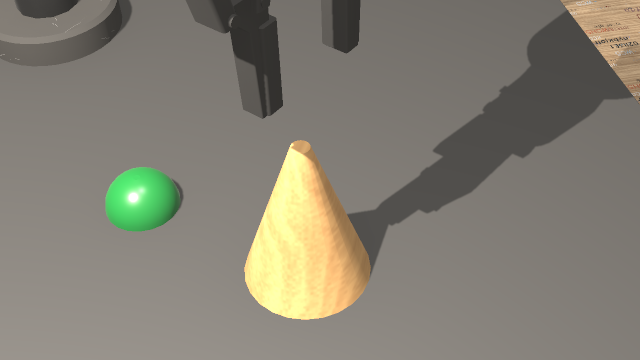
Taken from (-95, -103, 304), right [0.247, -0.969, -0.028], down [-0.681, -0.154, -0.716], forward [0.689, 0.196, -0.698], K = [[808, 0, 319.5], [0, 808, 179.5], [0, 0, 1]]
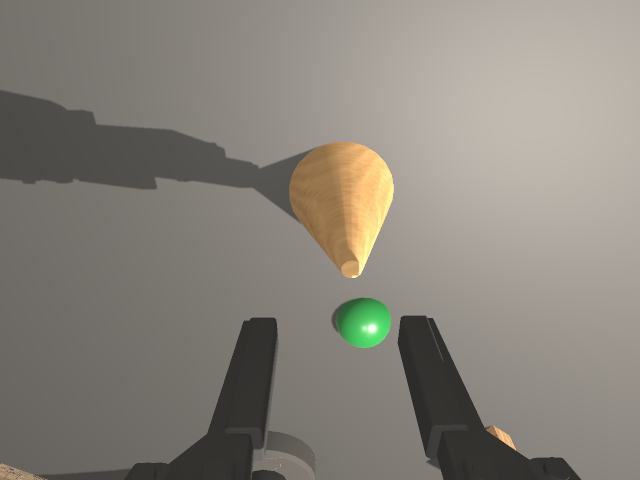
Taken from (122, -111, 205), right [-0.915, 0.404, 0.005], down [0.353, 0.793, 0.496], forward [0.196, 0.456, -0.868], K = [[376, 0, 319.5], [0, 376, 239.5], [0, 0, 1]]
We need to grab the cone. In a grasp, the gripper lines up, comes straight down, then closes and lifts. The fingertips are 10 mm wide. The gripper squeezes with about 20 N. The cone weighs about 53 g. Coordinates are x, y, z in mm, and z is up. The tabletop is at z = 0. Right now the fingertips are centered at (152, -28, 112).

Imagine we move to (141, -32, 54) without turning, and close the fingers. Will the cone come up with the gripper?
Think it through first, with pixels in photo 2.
Open fingertips: (308, 228) and (396, 227)
Their height above the table: 54 mm
Way in: clear.
The fingers overlap it by 24 mm from their tips.
Width at the pads: 24 mm
Once gripped, the pads press on it about 20° from head-on.
Weight: about 53 g
Center of mass: (343, 210), 6 mm horizontally from the middle of where it's gripped
The pads can hold that.
Answer: Yes
